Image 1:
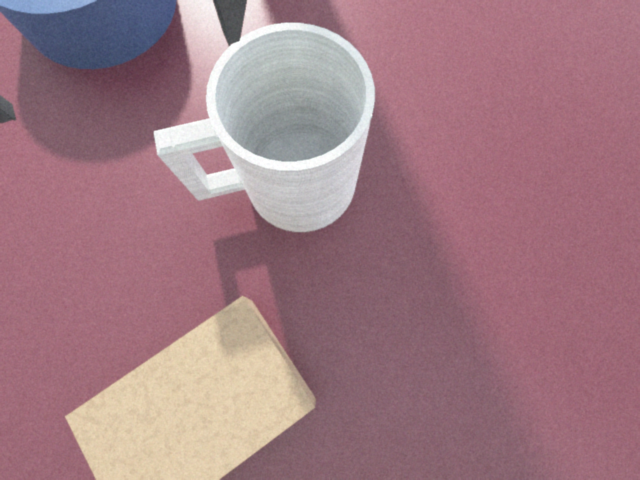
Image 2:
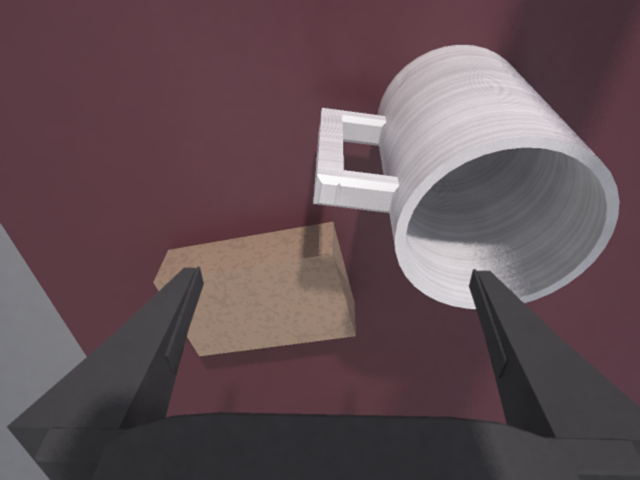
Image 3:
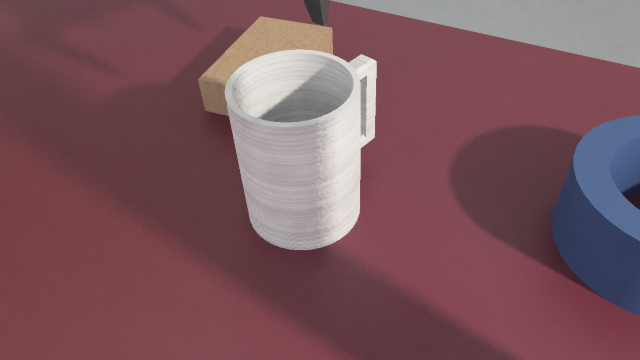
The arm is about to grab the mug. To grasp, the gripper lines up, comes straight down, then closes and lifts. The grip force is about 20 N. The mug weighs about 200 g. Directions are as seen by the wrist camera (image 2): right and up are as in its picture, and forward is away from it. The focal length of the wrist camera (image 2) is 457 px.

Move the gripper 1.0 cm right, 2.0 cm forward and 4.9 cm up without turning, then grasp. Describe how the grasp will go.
A finger hits the mug on the way in.
